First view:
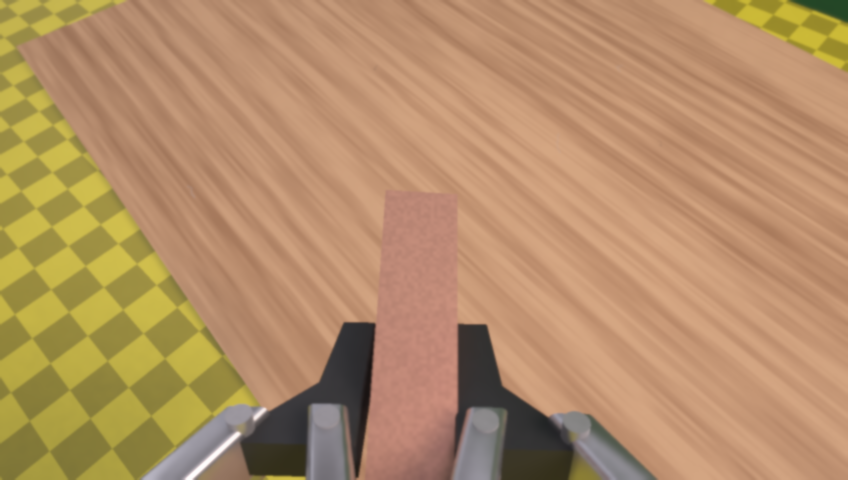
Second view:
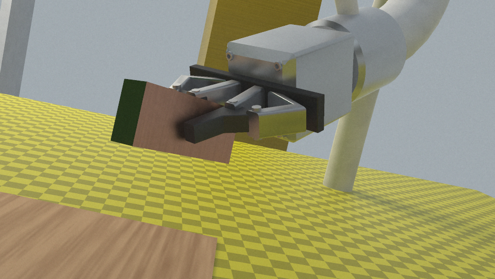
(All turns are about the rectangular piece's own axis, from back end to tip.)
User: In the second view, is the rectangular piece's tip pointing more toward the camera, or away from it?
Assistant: Toward
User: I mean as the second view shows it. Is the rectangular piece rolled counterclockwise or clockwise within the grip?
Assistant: Counterclockwise
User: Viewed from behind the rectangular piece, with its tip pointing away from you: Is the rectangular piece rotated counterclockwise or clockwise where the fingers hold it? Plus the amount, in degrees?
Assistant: Clockwise, 6 degrees
